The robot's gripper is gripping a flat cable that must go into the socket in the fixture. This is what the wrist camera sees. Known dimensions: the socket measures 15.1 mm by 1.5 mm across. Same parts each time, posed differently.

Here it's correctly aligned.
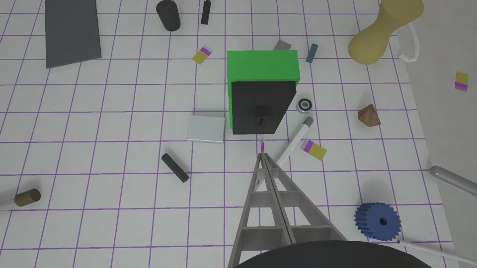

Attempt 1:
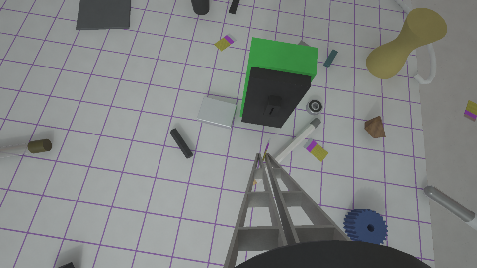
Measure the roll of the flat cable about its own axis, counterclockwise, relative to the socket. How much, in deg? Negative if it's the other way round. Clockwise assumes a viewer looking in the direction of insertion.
2.2
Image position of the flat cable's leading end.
(269, 140)
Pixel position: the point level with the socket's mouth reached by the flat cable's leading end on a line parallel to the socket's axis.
(272, 108)
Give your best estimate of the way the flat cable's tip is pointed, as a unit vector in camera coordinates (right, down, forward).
[0.33, -0.90, 0.28]

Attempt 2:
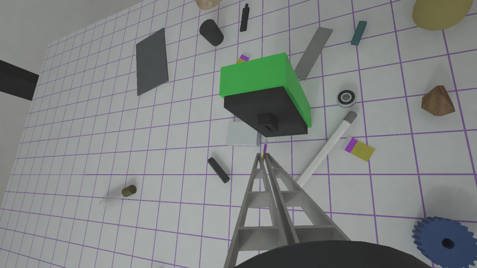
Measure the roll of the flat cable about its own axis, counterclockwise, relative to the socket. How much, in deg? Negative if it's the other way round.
-15.6
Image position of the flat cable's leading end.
(266, 140)
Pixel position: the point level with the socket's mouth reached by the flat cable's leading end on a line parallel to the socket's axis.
(266, 126)
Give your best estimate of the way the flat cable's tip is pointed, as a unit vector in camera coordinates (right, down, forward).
[0.19, -0.97, 0.13]

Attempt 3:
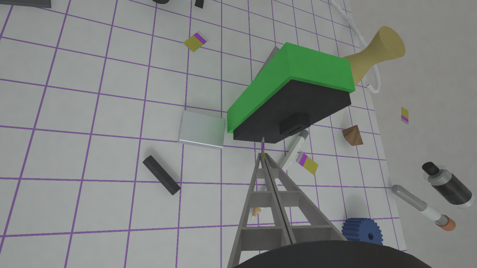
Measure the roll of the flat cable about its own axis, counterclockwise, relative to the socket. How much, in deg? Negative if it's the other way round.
21.5
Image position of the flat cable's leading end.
(262, 139)
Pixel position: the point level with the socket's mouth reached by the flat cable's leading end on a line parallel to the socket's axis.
(262, 138)
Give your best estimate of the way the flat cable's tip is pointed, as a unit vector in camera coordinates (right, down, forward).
[0.01, -0.94, 0.35]

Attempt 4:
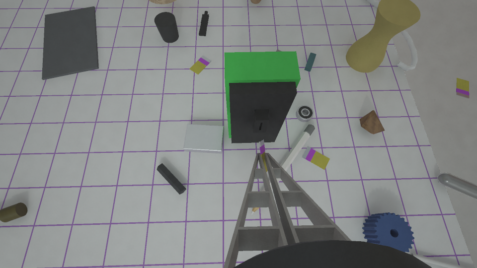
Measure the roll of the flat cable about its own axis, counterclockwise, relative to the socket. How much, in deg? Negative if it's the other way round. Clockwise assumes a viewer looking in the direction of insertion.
20.5
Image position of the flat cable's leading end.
(261, 140)
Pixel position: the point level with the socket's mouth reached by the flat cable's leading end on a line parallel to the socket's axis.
(260, 128)
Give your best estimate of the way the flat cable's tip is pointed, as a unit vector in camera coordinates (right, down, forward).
[-0.14, -0.99, -0.07]

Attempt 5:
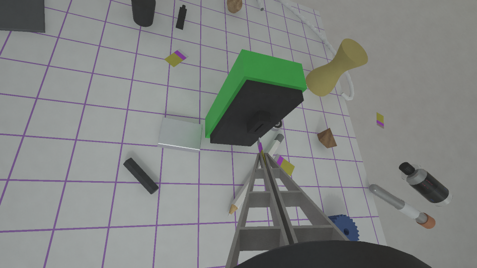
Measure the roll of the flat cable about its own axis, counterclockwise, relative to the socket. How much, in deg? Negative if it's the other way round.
20.9
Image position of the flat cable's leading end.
(258, 140)
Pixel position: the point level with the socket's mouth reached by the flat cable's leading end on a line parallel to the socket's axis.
(257, 129)
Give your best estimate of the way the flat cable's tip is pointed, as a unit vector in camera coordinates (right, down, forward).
[-0.20, -0.93, 0.30]

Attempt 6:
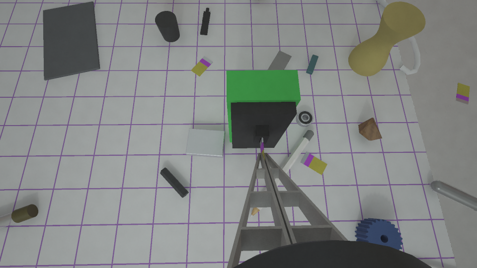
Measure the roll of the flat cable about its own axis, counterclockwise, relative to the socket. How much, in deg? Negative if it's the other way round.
0.0
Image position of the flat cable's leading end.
(261, 139)
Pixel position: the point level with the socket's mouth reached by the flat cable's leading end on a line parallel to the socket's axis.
(261, 139)
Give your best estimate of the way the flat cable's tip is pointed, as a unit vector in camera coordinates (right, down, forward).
[-0.06, -0.95, 0.30]

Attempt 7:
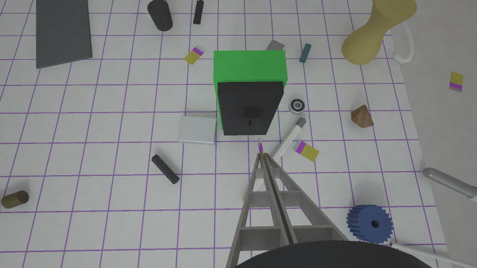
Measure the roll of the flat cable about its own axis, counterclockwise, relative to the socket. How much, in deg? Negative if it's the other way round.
0.0
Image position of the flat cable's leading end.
(258, 140)
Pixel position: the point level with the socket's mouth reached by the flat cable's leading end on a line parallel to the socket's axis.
(258, 123)
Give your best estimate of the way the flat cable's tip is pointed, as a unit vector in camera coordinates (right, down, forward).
[-0.18, -0.95, 0.24]
